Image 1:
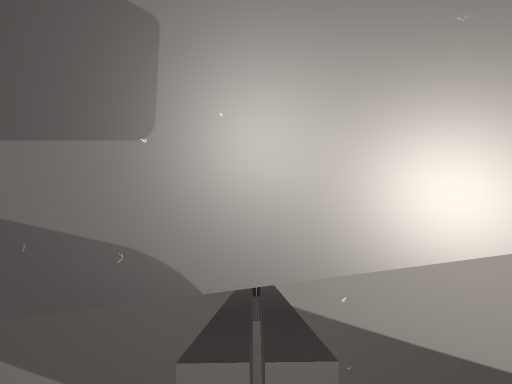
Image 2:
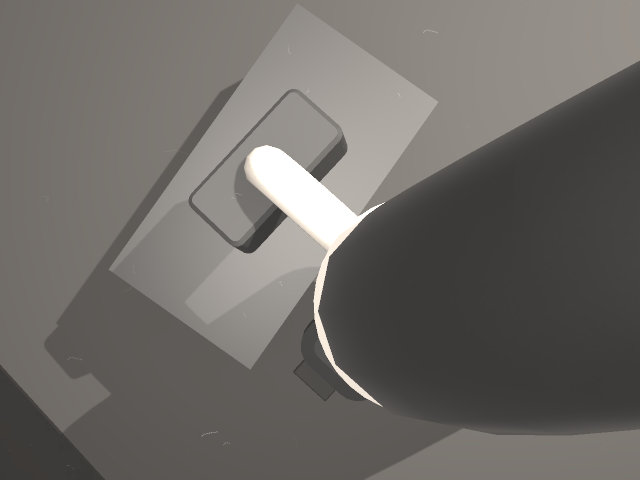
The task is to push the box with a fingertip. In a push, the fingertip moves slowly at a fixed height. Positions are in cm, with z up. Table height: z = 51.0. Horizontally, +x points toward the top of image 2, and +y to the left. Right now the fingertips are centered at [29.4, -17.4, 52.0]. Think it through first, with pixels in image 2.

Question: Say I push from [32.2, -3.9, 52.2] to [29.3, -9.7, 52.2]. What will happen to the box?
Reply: Center of mass: [278, 192]
Path: [100, 228] to [221, 290]
Looking along the push, its line passes 5.3 cm right of the center of mass.
Pushing on the right turns it counterclockwise.
Answer: It slides, and turns counterclockwise by about 35° (seen from above).
